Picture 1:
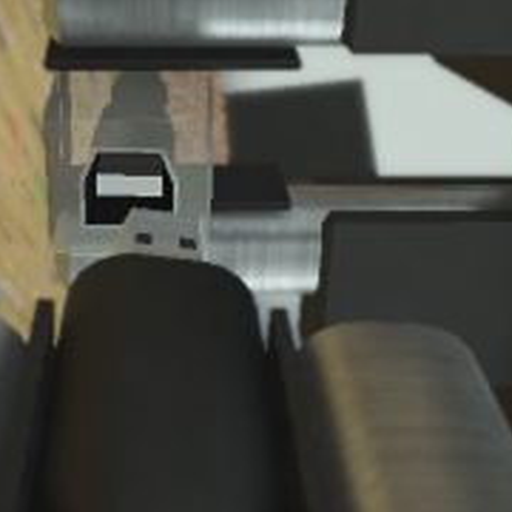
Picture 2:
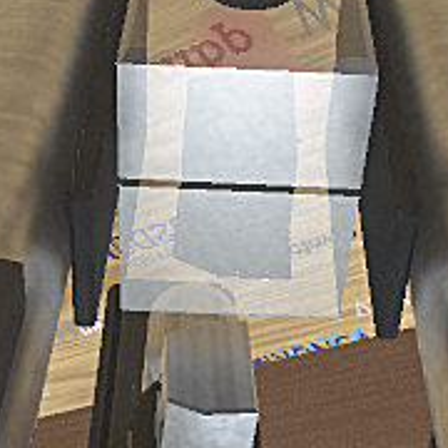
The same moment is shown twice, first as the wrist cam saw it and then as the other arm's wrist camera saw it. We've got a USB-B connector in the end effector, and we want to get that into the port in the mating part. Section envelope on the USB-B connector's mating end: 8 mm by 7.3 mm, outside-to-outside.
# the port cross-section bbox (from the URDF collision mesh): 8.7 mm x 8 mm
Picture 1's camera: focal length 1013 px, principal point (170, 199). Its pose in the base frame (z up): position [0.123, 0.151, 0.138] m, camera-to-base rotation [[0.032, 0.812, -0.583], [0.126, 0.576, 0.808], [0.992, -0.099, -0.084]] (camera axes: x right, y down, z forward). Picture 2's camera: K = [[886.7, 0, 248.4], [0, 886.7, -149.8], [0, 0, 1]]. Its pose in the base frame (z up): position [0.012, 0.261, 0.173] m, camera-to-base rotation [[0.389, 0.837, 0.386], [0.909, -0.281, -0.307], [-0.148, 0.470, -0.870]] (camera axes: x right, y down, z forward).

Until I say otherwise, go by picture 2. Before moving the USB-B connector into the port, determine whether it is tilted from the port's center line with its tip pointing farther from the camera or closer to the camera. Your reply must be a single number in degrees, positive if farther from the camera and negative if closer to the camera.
1
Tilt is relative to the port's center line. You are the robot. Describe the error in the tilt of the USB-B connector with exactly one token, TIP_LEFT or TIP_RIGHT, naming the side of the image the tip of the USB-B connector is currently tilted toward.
TIP_RIGHT
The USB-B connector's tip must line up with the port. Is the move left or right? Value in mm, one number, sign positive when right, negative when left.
1.1
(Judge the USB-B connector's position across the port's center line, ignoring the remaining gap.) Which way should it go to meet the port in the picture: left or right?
Right
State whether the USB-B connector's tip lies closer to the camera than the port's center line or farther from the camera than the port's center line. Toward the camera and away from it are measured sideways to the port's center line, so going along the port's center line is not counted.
closer
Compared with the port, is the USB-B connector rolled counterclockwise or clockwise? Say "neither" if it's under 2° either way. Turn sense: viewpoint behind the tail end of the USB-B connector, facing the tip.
clockwise
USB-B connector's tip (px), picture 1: (160, 248)
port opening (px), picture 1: (128, 189)
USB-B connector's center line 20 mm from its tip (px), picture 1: (159, 384)
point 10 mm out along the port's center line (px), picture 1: (122, 241)
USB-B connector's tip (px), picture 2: (210, 364)
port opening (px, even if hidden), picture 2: (232, 222)
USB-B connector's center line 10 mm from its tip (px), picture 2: (199, 434)
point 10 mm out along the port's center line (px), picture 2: (227, 302)
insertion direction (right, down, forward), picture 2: [0.05, -0.88, -0.47]
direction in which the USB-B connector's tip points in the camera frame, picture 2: [0.12, -0.89, -0.45]
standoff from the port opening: 13.1 mm
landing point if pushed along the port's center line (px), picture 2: (215, 259)
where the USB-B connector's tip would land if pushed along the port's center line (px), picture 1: (163, 178)
